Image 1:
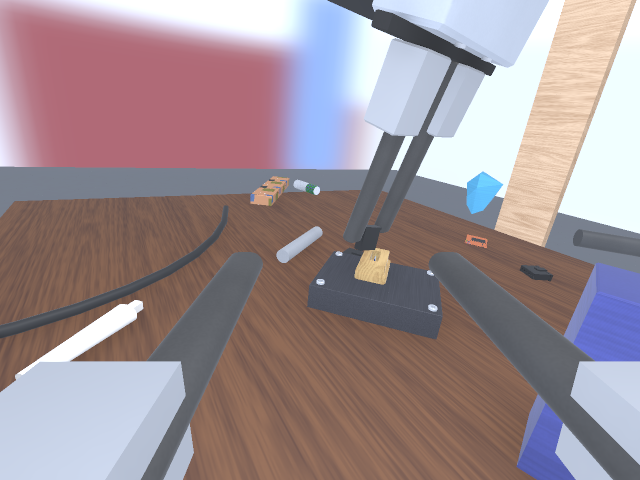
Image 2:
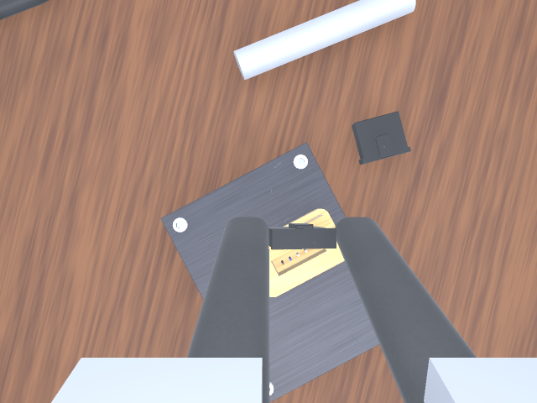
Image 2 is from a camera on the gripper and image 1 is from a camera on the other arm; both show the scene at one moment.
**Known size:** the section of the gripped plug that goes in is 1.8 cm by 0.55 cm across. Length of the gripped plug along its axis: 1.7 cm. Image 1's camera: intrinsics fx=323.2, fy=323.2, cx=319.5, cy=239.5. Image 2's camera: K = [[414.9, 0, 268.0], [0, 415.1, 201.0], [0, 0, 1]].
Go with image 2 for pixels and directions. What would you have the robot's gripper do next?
Swing the gripped plug's tail end 10° left, pivoting on its leading end. Twist it 28° counterclockwise, as seen from its tail end. Move the gripped plug 2.9 mm right and 7.4 mm down in the image. Then slide it straight in.
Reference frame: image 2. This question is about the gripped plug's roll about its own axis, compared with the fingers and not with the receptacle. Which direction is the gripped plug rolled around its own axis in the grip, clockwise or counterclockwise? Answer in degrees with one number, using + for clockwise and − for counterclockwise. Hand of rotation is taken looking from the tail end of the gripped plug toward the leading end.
0
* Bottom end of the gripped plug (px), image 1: [364, 249]
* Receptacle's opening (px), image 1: [375, 255]
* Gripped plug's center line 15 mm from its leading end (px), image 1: [370, 228]
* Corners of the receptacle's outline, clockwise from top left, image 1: [373, 250], [381, 251], [378, 261], [369, 259]
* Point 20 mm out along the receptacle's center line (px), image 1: [380, 228]
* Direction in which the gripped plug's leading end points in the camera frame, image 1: [-0.21, 0.95, 0.21]
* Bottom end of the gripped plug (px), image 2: [290, 234]
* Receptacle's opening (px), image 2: [298, 256]
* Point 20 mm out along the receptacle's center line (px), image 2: [304, 265]
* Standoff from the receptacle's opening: 2.7 mm
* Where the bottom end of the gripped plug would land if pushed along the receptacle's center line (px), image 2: [290, 234]
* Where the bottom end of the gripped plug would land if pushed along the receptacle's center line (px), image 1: [364, 252]
